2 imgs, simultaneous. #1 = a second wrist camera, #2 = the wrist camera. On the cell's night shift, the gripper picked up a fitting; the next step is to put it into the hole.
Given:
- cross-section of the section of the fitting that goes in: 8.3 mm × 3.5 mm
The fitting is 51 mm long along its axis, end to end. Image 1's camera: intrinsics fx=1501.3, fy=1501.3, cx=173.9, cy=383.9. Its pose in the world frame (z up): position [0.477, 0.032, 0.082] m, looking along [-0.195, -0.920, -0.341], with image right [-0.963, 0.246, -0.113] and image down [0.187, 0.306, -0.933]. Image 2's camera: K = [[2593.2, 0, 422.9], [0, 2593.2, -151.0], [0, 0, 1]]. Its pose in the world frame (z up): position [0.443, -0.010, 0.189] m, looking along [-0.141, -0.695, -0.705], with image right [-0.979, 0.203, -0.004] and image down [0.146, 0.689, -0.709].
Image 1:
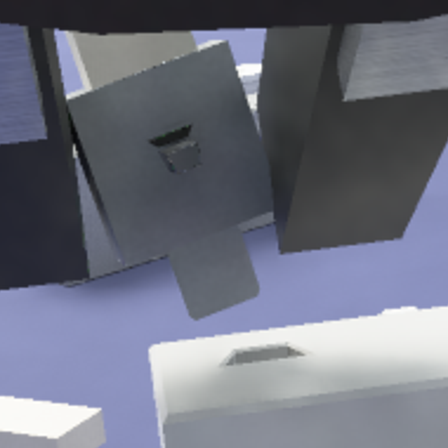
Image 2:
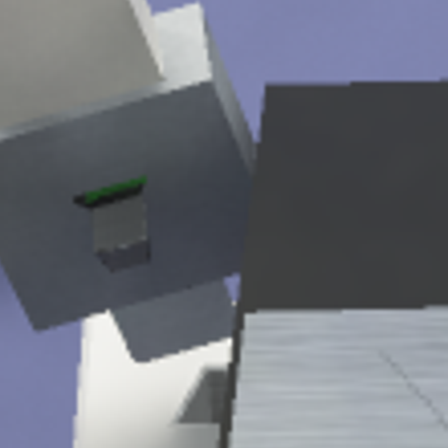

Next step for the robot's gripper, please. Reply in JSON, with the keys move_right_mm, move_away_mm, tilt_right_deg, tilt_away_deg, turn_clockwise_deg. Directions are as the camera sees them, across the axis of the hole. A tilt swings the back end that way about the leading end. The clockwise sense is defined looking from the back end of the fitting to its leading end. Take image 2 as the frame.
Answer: {"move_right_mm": 3.5, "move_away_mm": -2.0, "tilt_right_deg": 12, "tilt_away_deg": -6, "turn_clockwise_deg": 9}
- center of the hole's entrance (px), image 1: [263, 352]
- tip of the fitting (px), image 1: [223, 306]
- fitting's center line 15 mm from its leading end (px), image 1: [177, 175]
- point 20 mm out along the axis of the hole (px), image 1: [246, 172]
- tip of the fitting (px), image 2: [189, 333]
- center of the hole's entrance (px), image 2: [244, 393]
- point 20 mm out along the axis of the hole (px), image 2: [229, 225]
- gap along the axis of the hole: 5.3 mm
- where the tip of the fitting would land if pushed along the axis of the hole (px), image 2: [194, 375]
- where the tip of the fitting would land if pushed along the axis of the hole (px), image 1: [228, 352]
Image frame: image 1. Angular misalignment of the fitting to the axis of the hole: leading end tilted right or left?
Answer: right
